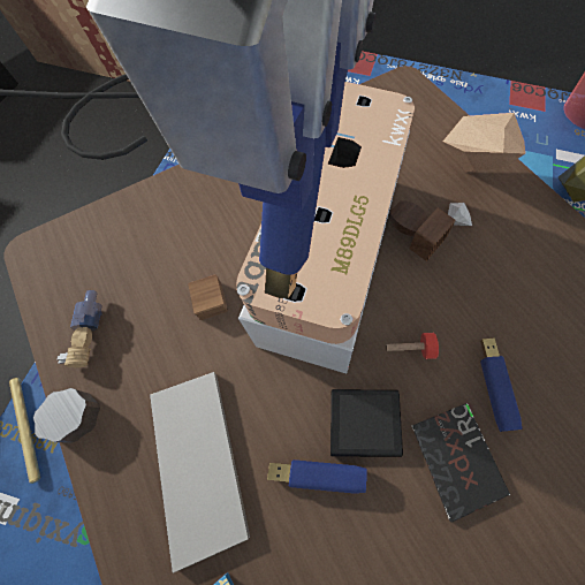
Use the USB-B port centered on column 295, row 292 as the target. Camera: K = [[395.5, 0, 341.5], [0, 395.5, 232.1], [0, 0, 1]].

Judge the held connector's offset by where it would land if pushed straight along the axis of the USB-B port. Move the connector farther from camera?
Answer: Yes

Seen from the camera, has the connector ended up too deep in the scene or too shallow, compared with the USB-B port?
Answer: Too shallow

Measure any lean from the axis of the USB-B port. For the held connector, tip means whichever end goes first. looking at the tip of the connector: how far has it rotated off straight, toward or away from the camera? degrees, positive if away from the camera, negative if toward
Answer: -23°

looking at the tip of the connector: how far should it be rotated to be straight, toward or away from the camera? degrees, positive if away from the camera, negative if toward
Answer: +23°

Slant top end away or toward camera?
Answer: toward

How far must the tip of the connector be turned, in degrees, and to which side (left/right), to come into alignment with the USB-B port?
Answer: 14 degrees, right

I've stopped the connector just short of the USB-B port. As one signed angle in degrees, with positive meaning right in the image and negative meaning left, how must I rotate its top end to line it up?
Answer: -14°

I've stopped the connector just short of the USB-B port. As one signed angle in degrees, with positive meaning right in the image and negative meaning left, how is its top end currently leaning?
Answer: 14°

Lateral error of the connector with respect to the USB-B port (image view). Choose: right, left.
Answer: Left

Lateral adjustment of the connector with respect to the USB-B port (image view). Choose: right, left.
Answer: Right
